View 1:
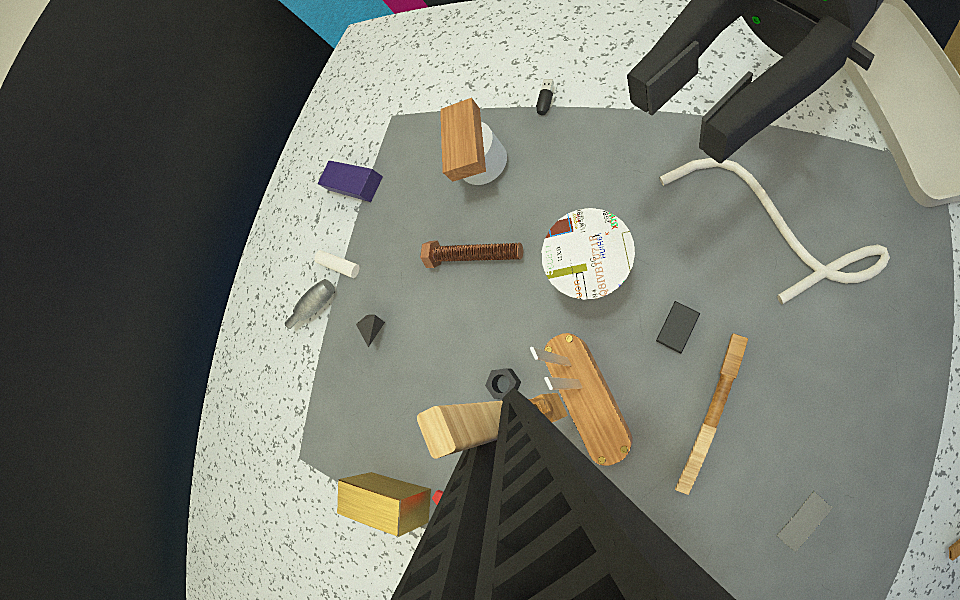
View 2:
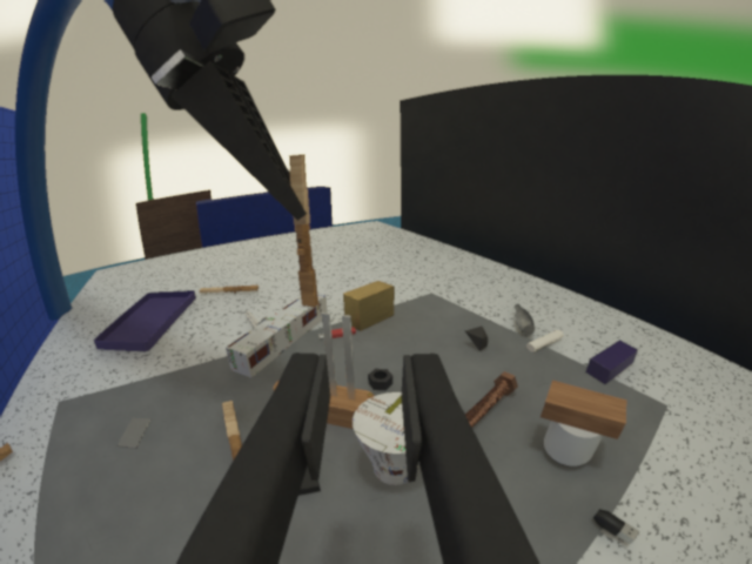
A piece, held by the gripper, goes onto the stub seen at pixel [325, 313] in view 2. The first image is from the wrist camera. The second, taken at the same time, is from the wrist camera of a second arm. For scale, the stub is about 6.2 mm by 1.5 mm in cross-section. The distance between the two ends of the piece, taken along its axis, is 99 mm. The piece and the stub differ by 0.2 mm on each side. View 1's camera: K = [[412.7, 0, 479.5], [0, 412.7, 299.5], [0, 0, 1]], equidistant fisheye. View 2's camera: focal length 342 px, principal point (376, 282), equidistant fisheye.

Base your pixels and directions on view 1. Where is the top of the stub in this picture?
(548, 383)
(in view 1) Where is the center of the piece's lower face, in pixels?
(556, 406)
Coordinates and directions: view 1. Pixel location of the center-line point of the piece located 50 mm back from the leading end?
(518, 415)
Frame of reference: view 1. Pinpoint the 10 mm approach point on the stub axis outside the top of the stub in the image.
(542, 383)
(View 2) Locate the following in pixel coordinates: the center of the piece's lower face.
(310, 304)
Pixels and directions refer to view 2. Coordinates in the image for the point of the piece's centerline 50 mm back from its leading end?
(302, 232)
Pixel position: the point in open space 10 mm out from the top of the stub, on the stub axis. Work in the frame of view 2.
(324, 299)
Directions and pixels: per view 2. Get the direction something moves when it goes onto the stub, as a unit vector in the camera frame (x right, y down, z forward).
[0.02, 0.93, 0.36]
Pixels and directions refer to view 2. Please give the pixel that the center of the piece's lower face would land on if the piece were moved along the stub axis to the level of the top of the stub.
(311, 311)
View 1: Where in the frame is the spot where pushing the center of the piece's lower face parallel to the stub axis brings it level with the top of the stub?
(559, 406)
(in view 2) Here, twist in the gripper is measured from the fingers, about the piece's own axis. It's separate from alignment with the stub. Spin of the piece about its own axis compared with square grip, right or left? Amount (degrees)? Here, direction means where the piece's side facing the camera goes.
left, 19 deg
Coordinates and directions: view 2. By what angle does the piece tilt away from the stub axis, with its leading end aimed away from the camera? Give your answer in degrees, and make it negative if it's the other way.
0
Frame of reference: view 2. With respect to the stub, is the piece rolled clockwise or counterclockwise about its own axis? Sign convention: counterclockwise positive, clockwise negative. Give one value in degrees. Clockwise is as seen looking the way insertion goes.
-1
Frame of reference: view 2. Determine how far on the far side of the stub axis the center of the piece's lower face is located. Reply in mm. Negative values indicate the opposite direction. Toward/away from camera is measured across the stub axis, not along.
4.9
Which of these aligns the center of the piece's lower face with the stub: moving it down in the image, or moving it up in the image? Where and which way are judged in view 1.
up
